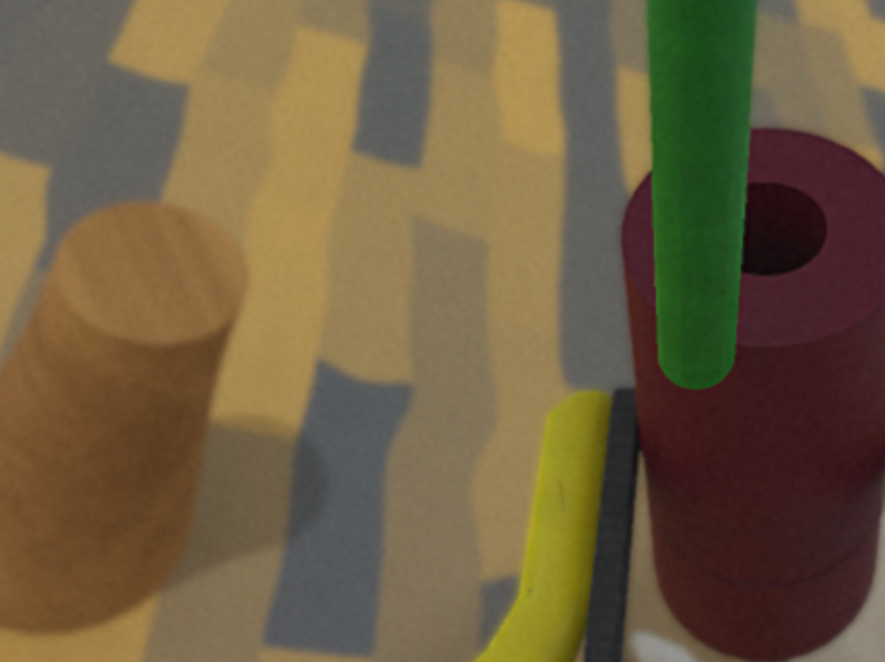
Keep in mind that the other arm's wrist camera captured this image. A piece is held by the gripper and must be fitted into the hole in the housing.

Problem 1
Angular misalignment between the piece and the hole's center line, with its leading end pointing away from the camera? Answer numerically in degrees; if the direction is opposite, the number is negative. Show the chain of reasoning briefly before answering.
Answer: If it were straight, the piece would be seen about 37° from end-on
It's seen about 25° from end-on
Its rear end leans 37 - 25 = 12° closer to the camera, so its leading end points farther from the camera
Answer: 12
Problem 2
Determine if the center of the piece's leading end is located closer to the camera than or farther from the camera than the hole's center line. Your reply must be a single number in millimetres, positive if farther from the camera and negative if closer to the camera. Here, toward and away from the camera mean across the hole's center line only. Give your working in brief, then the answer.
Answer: Leading end at (696, 352), hole at (765, 227)
Gap along the axis ≈ 1.8 mm
Pushed straight in, it lands at (697, 369)
Its miss has a component of 139.6 px closer to the camera
Scale that way ≈ 11.57 px/mm
Offset = 139.6 / 11.57 = 12.1 mm
Answer: -12.1
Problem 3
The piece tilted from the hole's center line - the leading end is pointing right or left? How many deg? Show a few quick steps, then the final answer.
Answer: Leading end at (696, 352)
20 mm back along its center line: (699, 188)
If it were straight, that would be at (684, 128)
The difference has a component of 14.6 px right
At about 18.62 px/mm, that's 14.6 / 18.62 = 0.8 mm
Its rear end leans asin(0.8 / 20) = 2° that way, so its leading end points left
Answer: left, 2°
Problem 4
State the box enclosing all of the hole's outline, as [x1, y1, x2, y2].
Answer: [703, 182, 827, 275]
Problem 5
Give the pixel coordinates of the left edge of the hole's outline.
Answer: (703, 229)
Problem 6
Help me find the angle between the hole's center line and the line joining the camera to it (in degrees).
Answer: 42°
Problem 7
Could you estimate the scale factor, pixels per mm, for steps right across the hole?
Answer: 13.8
